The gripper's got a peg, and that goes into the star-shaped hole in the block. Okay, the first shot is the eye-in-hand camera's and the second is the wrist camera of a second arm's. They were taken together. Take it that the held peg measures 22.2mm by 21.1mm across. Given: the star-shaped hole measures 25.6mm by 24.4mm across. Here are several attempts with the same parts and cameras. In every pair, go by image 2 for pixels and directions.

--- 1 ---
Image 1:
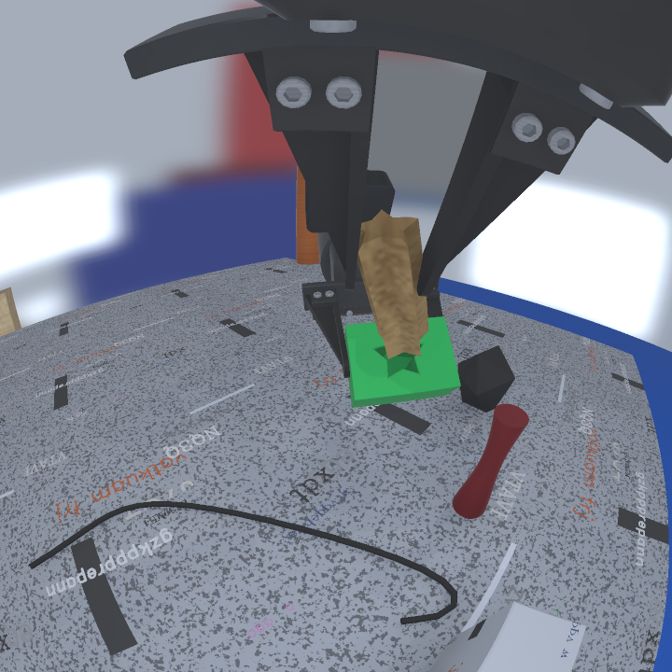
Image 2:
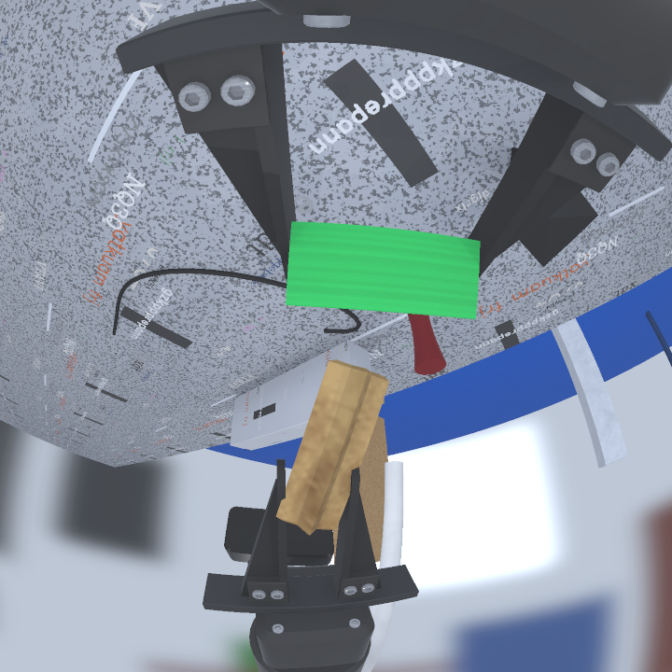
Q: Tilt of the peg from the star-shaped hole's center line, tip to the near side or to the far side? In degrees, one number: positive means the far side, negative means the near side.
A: 17
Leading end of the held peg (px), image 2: [358, 367]

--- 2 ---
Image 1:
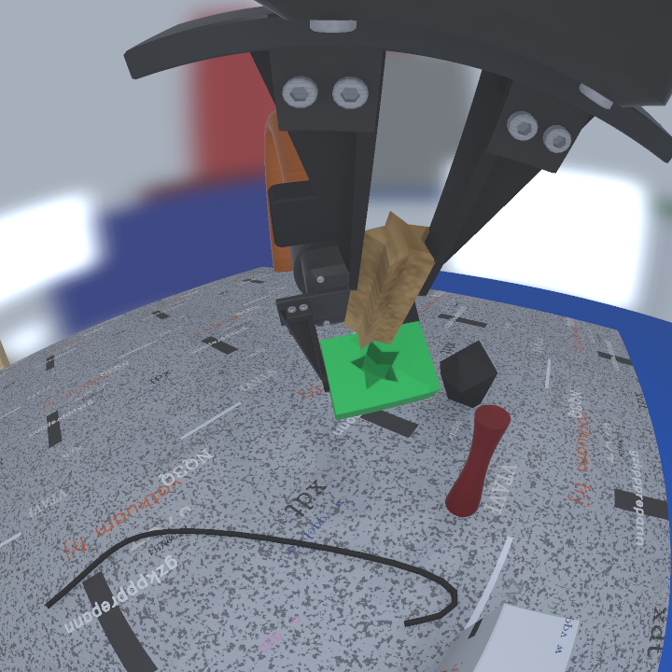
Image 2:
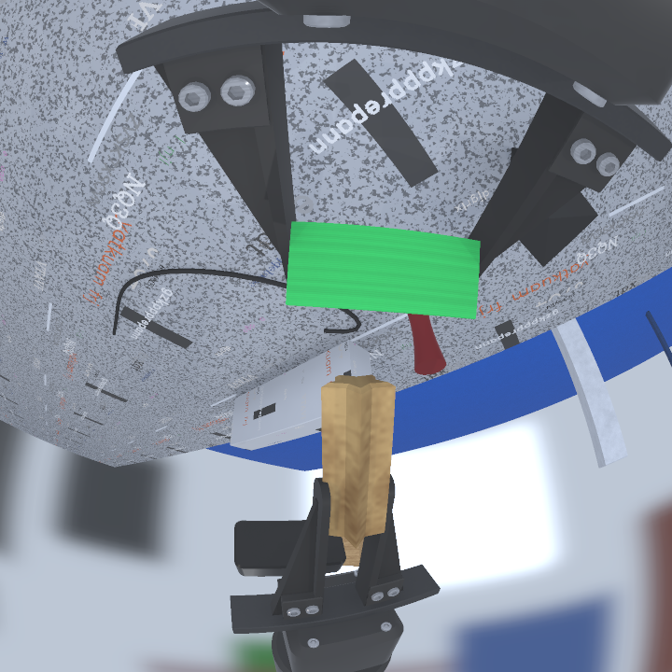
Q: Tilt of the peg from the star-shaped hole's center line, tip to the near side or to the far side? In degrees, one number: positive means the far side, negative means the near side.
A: 1
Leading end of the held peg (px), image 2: [357, 380]
